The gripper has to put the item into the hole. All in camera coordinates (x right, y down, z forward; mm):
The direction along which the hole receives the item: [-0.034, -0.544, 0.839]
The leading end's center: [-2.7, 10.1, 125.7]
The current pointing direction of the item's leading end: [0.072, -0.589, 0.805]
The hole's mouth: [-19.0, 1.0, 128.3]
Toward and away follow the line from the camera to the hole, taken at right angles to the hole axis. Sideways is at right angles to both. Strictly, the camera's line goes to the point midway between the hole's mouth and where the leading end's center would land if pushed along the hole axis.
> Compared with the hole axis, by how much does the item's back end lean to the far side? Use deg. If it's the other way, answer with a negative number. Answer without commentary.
4
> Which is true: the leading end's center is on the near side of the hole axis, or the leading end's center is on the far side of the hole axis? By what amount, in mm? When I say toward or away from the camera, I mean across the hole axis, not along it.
Far side, 5 mm
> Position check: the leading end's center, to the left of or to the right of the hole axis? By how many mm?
Right, 17 mm
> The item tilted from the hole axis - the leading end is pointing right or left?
Right
